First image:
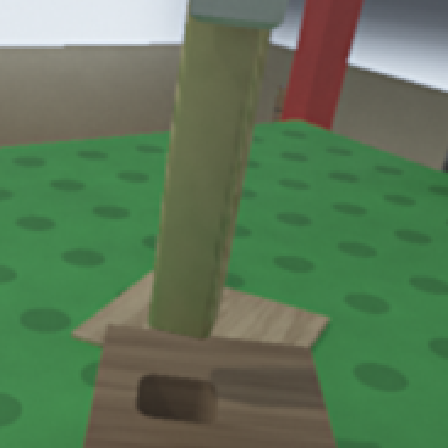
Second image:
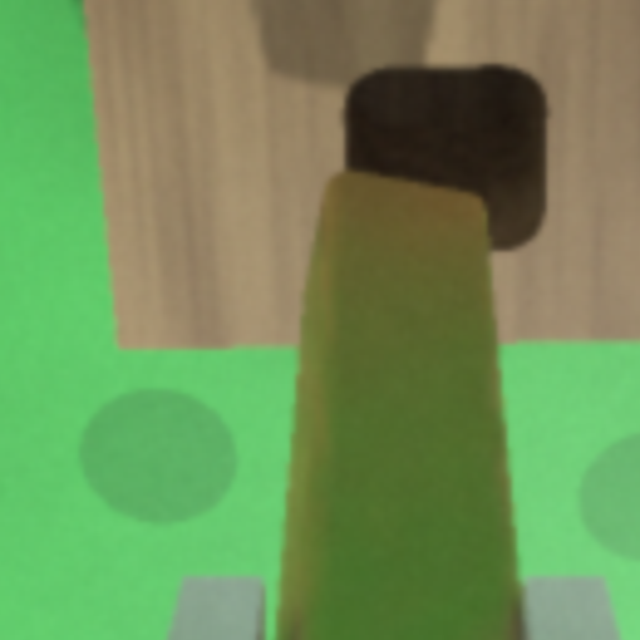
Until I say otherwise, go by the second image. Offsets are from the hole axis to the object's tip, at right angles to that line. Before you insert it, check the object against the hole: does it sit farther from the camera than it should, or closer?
Farther

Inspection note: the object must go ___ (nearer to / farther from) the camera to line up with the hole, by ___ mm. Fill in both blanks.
Nearer to, 1.1 mm

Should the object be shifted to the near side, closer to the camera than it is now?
Yes

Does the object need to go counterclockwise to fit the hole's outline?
Yes

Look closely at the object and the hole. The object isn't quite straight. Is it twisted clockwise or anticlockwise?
clockwise

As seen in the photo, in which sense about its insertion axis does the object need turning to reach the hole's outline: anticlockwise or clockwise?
anticlockwise

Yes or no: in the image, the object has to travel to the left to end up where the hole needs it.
No
